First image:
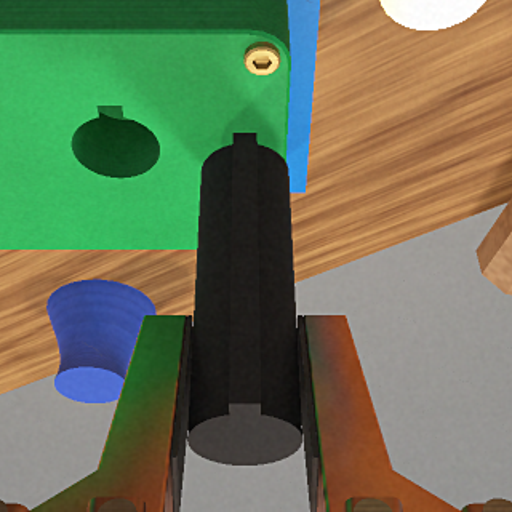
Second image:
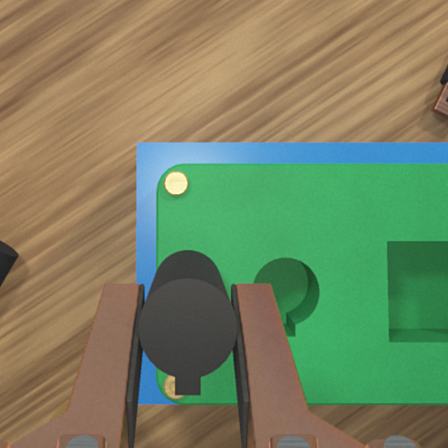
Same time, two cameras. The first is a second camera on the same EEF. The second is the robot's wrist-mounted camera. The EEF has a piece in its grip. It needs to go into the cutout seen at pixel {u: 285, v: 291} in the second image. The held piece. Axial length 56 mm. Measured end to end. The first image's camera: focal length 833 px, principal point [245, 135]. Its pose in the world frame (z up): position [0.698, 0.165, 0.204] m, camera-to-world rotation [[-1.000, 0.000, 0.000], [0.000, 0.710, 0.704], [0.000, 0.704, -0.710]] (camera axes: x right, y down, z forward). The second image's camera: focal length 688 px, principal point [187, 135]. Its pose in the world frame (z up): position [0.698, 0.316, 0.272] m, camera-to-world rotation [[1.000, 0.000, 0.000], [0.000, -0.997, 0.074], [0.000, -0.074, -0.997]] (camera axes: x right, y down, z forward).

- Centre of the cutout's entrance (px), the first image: [116, 148]
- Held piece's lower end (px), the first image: [245, 173]
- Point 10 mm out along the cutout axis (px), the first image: [110, 184]
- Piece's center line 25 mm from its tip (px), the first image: [245, 275]
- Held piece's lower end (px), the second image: [187, 284]
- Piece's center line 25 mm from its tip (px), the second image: [187, 299]
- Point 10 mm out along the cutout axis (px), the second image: [291, 297]
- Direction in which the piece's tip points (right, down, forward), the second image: [0.00, 0.07, 1.00]
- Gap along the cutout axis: 4.7 mm
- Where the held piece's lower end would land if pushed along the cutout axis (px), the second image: [187, 281]
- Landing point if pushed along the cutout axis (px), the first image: [245, 157]

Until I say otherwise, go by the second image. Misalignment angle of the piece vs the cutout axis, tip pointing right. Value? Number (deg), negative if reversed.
0.0

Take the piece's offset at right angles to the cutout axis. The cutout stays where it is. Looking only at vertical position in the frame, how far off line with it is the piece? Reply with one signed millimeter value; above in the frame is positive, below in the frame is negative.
+2.6 mm

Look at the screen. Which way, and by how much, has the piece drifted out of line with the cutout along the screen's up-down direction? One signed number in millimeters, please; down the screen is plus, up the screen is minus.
-2.6 mm

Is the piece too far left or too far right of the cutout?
left
